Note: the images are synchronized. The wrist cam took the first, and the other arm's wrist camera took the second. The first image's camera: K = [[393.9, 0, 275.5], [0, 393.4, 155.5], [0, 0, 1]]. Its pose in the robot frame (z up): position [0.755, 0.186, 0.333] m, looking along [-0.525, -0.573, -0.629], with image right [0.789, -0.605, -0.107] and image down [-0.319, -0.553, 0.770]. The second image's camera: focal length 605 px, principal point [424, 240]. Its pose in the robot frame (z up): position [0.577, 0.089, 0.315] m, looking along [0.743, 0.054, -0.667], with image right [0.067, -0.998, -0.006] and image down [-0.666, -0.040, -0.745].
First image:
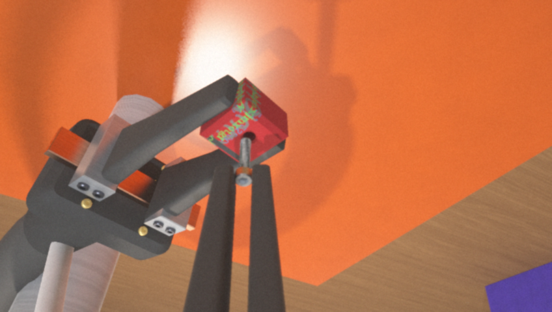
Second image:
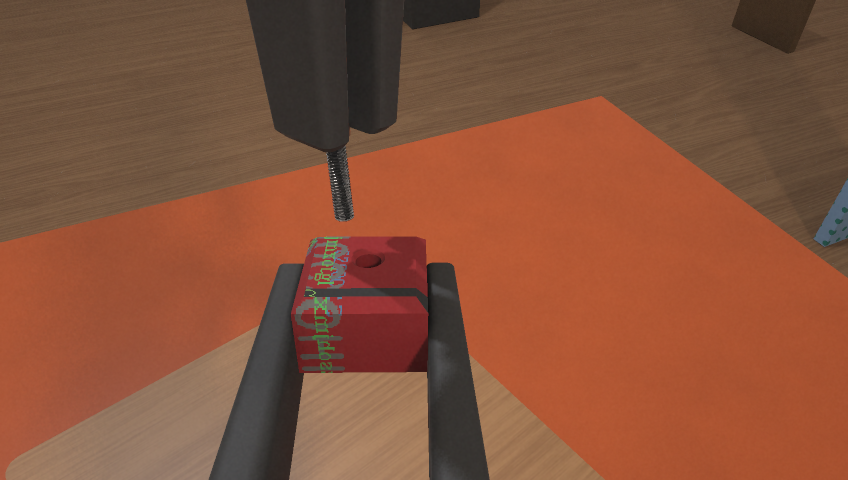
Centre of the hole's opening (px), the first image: [249, 137]
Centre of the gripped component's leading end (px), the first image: [245, 141]
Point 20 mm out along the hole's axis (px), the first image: [247, 174]
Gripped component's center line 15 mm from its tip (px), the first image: [244, 168]
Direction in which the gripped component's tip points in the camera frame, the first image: [-0.02, -0.66, 0.75]
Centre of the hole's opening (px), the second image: [368, 258]
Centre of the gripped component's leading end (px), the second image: [344, 217]
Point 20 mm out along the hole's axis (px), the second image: [363, 170]
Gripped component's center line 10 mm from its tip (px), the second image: [338, 171]
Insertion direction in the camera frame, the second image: [0.00, 0.84, 0.54]
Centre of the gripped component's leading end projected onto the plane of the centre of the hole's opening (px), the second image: [347, 250]
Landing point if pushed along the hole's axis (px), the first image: [246, 127]
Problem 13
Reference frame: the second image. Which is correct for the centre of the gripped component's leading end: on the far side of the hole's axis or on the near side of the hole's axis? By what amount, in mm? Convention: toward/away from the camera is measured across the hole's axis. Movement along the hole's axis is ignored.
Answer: Far side, 3.5 mm
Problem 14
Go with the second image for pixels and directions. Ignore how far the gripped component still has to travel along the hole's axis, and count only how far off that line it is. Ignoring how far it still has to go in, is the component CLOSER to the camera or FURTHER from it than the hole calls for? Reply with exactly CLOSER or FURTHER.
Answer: FURTHER
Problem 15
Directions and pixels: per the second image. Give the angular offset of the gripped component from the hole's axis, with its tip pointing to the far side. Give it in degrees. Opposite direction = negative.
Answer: -3
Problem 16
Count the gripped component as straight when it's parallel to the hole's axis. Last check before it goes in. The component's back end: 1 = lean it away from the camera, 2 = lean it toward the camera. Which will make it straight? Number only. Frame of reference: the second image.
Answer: 2
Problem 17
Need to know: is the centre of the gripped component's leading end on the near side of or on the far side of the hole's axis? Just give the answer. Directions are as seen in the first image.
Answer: Near side
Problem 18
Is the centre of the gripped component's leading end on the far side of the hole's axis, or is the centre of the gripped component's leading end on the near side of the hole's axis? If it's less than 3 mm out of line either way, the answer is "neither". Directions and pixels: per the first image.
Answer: Near side
